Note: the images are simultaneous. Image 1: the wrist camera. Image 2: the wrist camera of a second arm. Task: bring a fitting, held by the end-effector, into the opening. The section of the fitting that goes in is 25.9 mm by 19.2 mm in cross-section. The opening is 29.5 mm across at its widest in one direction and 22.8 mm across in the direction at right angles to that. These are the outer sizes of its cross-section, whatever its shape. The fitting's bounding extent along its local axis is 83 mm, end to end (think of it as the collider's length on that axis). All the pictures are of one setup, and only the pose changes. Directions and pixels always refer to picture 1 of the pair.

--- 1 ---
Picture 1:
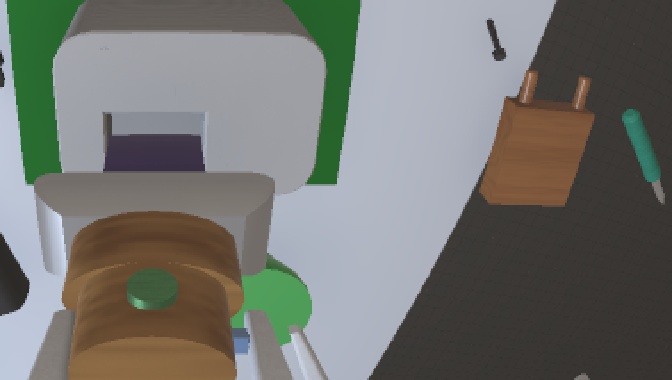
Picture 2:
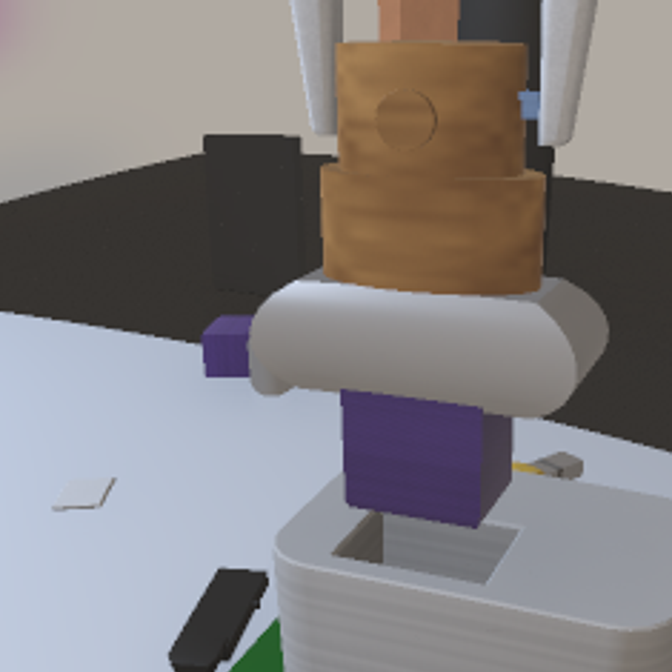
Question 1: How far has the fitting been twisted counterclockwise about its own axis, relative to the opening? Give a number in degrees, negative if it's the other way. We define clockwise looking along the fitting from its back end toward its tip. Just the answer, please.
0.0
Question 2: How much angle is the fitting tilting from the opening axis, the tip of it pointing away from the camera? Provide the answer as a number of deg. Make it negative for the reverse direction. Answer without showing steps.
0.0
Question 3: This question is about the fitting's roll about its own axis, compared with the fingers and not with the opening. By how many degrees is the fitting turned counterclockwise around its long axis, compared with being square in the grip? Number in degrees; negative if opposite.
0.0
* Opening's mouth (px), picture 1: [155, 148]
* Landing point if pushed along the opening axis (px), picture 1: [155, 148]

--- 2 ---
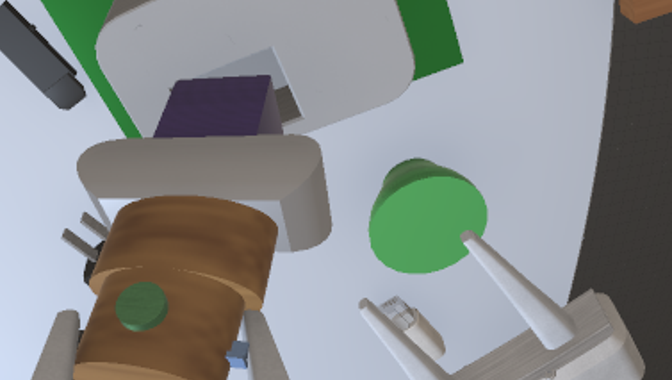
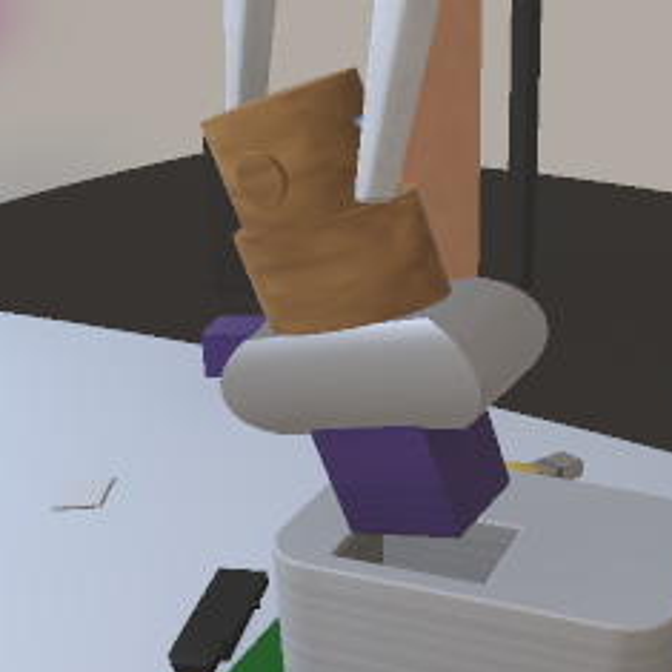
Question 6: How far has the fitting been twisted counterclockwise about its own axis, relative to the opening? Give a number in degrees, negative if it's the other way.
-12.2
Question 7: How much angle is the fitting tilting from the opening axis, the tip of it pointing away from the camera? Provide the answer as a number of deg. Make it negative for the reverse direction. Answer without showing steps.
-12.6
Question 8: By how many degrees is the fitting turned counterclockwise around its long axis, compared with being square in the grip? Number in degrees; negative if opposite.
17.7
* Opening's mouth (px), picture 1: [238, 103]
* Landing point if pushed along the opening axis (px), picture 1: [231, 95]
